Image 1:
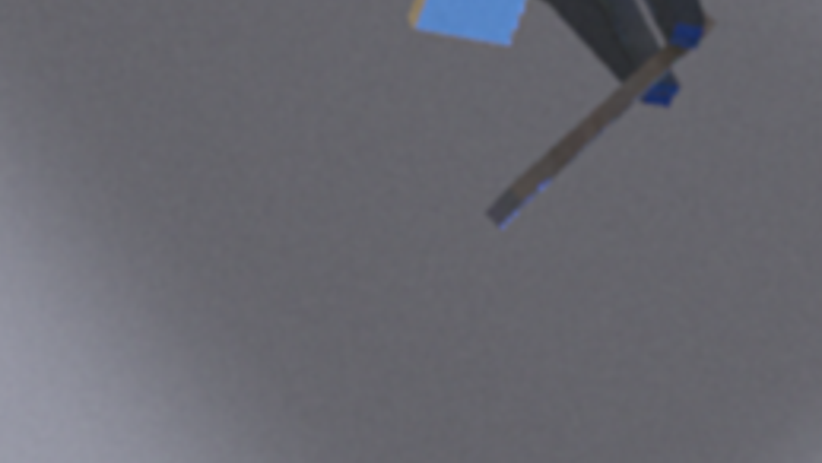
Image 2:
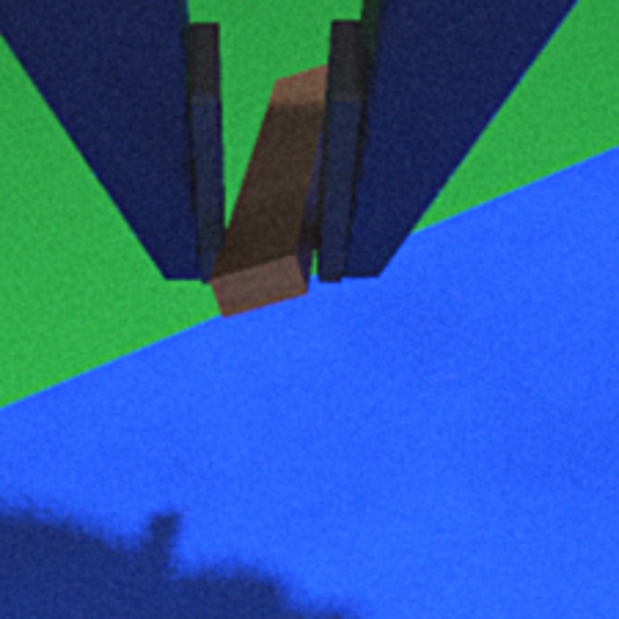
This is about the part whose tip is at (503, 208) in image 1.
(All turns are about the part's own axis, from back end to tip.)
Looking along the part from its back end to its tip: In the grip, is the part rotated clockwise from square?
no
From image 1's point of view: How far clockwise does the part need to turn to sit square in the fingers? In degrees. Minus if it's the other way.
-18
